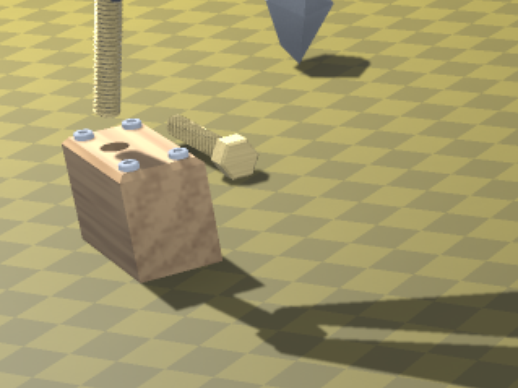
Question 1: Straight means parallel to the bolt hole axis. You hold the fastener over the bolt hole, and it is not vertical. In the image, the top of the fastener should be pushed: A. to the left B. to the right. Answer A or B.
A

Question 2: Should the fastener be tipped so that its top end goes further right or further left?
left

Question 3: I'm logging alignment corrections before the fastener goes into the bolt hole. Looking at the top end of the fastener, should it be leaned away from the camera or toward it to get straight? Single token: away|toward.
away

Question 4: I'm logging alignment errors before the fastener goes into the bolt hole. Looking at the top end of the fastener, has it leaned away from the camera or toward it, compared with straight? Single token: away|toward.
toward

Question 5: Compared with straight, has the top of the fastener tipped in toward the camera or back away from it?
It has tipped 9.4 degrees in toward the camera.
